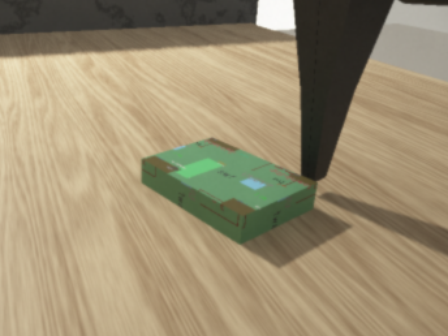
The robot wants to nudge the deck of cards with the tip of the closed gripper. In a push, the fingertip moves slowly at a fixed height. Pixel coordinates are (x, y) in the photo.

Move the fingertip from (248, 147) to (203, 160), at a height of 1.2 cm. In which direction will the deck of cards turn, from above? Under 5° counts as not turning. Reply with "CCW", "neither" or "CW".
CCW
